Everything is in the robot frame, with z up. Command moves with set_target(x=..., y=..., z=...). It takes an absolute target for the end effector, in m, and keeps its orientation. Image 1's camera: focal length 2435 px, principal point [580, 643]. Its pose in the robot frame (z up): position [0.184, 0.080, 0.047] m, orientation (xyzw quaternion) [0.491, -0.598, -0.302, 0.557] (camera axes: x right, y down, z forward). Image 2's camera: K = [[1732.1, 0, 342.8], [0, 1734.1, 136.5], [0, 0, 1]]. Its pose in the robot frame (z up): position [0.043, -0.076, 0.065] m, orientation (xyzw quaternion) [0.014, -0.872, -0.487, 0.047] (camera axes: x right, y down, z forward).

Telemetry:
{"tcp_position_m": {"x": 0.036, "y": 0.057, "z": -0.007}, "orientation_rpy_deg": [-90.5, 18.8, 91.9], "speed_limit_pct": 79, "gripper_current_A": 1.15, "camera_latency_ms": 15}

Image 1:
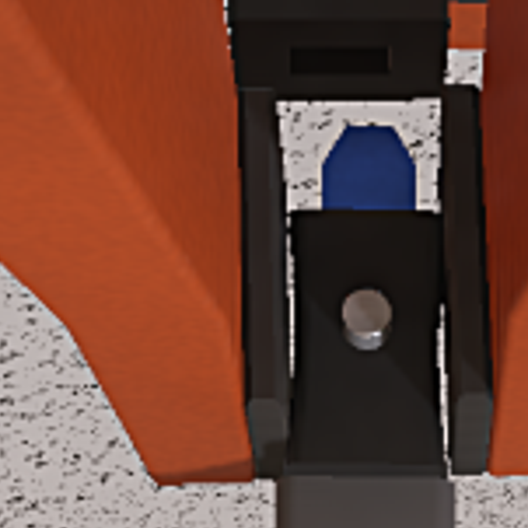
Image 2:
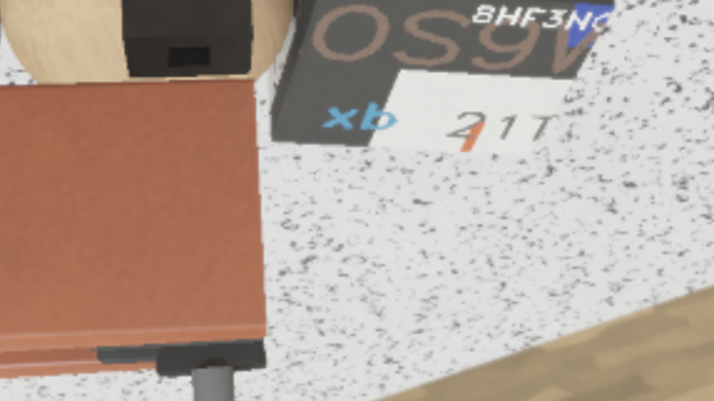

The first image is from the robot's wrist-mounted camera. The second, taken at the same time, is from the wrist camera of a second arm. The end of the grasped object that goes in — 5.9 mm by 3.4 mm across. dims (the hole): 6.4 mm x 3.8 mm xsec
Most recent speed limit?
79%
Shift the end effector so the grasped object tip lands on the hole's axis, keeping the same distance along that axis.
set_target(x=0.036, y=0.059, z=-0.008)
